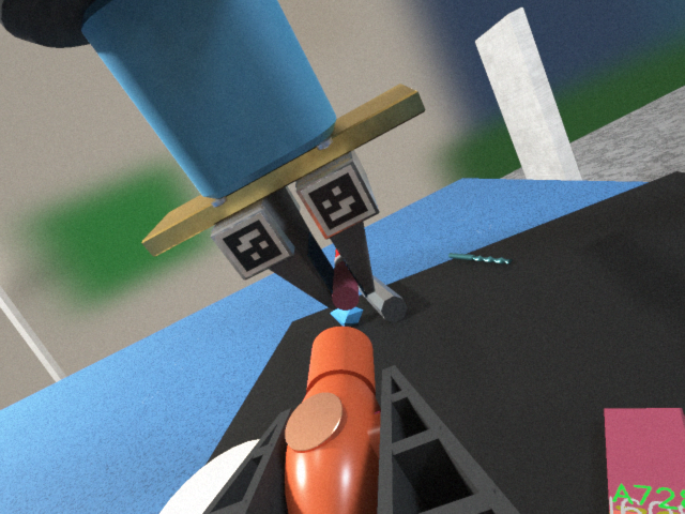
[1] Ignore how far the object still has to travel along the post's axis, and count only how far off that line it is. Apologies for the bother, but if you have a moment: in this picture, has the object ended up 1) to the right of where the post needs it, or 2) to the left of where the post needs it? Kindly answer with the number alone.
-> 2
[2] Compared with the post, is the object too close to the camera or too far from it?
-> Too close
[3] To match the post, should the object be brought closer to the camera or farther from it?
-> Farther
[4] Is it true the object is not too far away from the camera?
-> Yes
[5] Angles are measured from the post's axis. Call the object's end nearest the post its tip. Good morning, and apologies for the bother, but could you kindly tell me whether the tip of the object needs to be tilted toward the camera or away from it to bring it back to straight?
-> Away
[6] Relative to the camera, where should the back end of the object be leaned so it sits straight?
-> Toward the camera
